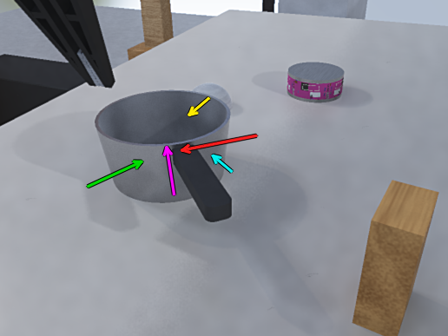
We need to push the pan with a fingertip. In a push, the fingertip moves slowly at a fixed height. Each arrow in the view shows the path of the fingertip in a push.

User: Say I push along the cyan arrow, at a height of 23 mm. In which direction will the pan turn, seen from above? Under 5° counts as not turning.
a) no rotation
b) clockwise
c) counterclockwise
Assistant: c
